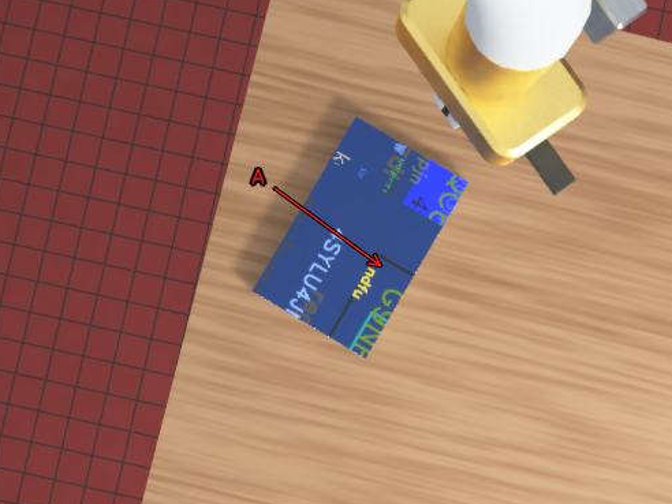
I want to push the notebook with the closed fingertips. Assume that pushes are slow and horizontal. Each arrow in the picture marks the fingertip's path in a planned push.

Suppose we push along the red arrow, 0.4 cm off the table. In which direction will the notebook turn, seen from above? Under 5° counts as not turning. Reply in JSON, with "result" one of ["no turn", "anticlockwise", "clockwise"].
{"result": "anticlockwise"}
